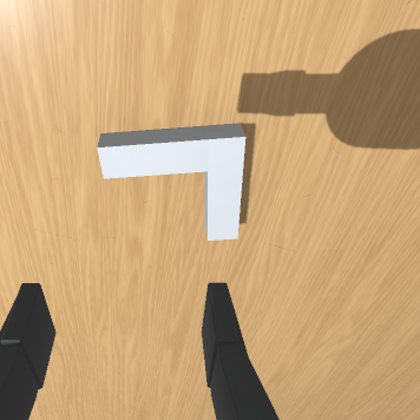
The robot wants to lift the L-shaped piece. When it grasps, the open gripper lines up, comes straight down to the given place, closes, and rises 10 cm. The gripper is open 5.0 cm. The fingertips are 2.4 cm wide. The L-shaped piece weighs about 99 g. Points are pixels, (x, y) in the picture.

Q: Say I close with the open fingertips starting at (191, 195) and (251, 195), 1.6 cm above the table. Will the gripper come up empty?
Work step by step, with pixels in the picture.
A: Way in: clear.
The fingers overlap it by 0.7 cm from their tips.
Width at the pads: 2.8 cm
Once gripped, the pads press on it head-on.
Weight: about 99 g
Center of mass: (193, 171), 3.3 cm horizontally from the middle of where it's gripped
The pads can hold that.
Answer: No.
